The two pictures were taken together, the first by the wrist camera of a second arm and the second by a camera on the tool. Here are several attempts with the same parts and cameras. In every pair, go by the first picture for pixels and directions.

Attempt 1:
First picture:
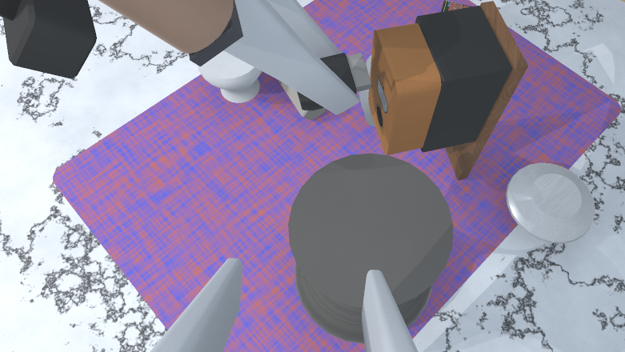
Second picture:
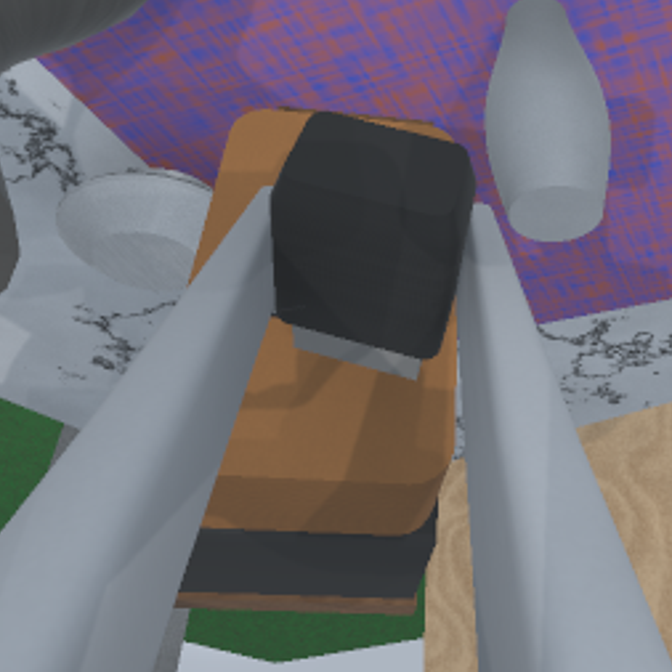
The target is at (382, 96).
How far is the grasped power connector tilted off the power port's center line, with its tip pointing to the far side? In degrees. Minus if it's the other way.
-1
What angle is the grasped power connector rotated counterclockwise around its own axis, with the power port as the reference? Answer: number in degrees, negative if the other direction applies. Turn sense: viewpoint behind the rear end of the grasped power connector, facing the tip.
-13
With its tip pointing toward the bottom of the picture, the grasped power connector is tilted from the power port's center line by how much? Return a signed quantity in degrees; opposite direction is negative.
-3
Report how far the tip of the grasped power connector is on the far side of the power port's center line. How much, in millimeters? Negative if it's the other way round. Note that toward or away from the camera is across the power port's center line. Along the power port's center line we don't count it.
-4.3
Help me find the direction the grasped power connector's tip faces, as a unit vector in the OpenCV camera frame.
[0.96, -0.26, 0.10]
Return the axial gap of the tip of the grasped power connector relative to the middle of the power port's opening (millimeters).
8.5 mm

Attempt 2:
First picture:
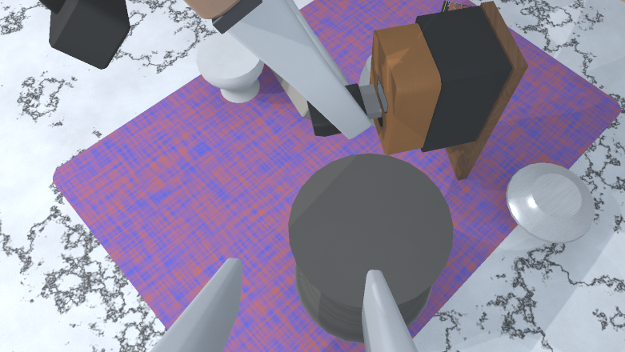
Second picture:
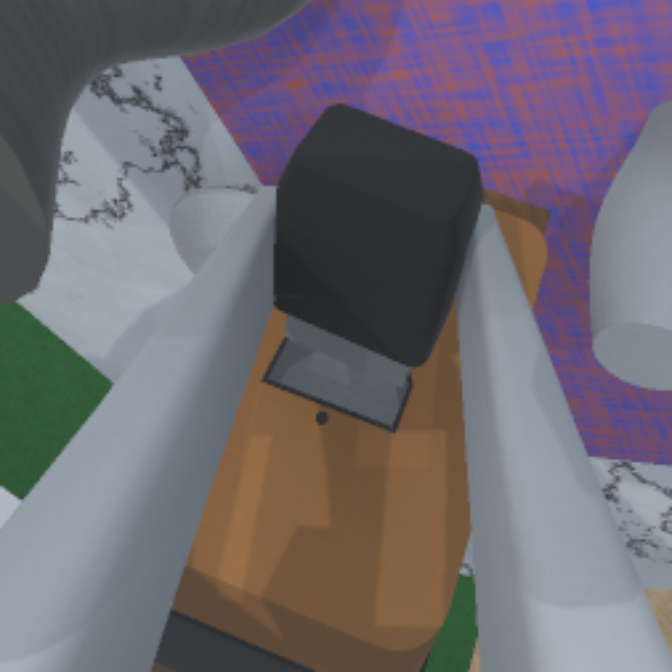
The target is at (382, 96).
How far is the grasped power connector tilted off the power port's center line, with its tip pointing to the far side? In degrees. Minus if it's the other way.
-2
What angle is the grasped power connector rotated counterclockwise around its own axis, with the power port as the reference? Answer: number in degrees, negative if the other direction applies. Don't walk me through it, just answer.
-3
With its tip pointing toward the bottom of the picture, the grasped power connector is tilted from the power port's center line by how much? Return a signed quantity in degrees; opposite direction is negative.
-1
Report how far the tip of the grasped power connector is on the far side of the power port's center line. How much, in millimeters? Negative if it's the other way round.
+4.2
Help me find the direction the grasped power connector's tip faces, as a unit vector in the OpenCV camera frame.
[0.97, -0.22, 0.10]
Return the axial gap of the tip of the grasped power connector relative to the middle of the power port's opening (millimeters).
2.9 mm

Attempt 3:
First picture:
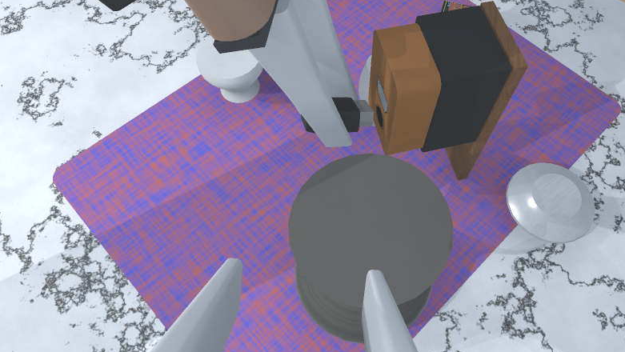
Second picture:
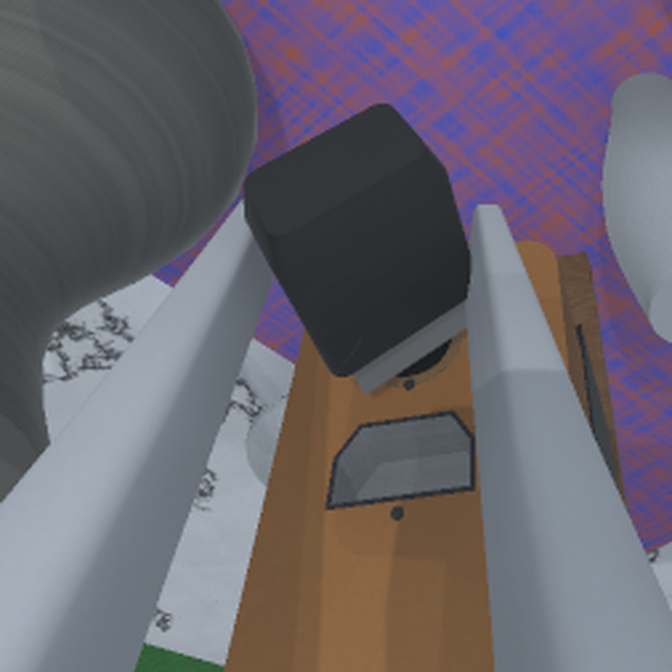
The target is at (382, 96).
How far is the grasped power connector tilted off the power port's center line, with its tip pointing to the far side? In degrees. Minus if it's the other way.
+6
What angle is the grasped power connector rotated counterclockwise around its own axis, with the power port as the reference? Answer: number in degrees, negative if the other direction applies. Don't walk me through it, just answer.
+31
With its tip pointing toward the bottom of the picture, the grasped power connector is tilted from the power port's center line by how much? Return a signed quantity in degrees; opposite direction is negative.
+9
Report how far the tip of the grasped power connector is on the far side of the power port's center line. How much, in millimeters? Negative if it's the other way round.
+15.1
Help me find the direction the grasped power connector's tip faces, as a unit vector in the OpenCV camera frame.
[0.96, -0.07, 0.26]
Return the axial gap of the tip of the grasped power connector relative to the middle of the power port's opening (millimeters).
7.5 mm
